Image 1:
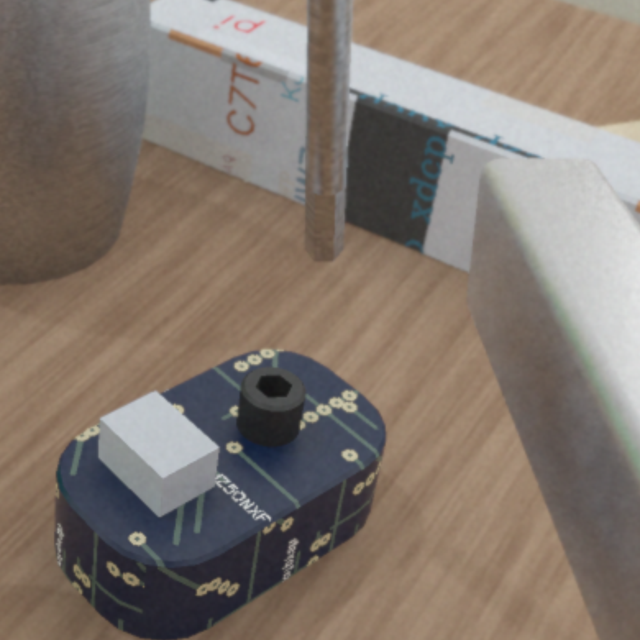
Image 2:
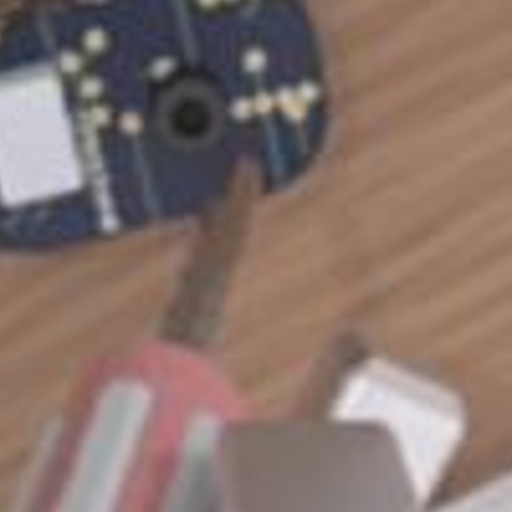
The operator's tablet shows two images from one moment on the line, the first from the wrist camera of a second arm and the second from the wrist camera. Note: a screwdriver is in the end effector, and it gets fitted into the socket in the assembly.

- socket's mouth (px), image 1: (273, 386)
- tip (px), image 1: (323, 250)
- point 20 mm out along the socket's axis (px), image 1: (295, 240)
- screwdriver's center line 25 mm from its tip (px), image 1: (328, 61)
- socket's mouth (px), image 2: (190, 118)
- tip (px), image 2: (242, 174)
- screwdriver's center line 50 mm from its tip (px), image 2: (139, 469)
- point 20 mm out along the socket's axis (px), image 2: (201, 179)
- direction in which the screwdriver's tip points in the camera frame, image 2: [0.20, -0.54, 0.82]
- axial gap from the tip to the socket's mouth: 17.9 mm
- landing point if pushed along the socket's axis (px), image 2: (228, 120)
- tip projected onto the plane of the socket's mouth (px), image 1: (302, 379)
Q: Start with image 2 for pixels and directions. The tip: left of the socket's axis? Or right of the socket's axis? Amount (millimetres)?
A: right, 3.4 mm
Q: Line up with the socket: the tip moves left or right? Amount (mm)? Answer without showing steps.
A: left, 3.4 mm
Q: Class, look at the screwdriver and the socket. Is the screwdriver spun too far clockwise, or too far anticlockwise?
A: clockwise
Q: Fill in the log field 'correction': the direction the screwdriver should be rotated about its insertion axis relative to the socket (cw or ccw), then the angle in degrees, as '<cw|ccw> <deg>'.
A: ccw 15
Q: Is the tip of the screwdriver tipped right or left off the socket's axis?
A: right
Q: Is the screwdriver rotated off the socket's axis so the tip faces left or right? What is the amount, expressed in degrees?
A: right, 13°
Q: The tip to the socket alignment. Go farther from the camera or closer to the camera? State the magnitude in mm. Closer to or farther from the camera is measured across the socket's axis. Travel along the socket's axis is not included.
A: closer, 1.0 mm
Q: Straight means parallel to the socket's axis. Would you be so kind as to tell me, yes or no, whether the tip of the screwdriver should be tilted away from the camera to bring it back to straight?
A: Yes
